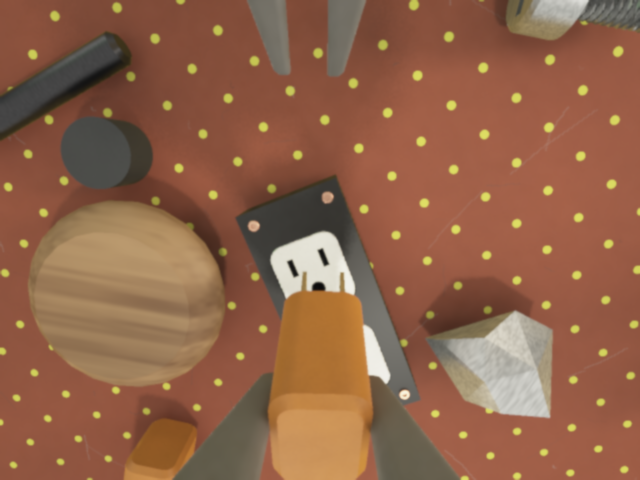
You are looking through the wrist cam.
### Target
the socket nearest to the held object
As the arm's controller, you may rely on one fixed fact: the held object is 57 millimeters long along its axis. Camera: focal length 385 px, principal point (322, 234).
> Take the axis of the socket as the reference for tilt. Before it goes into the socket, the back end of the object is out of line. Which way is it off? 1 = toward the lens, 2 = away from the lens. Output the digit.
2
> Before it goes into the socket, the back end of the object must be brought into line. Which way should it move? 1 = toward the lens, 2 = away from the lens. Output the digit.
1
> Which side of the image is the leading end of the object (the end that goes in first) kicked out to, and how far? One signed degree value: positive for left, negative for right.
3°
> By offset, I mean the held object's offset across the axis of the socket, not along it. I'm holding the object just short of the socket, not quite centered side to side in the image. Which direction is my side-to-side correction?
Leftward.
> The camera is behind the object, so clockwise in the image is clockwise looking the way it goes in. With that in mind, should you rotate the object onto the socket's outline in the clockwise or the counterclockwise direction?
Rotate it in the counterclockwise direction.
